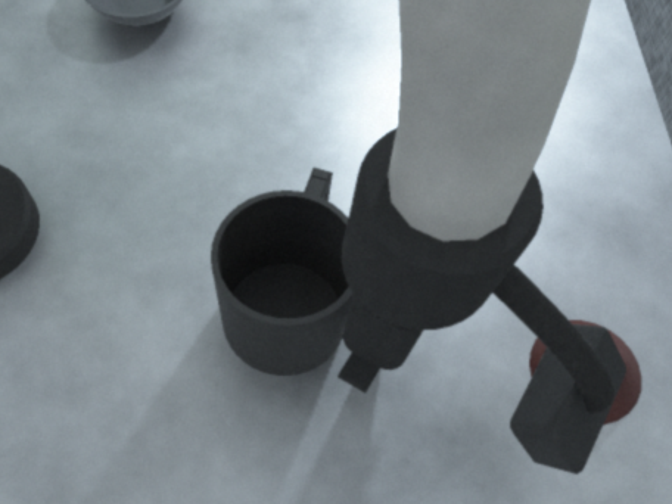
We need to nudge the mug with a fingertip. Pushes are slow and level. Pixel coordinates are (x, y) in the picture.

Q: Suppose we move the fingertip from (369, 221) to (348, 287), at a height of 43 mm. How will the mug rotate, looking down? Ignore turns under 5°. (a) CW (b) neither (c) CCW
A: a

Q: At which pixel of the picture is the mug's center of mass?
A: (288, 285)

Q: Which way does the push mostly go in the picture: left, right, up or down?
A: down
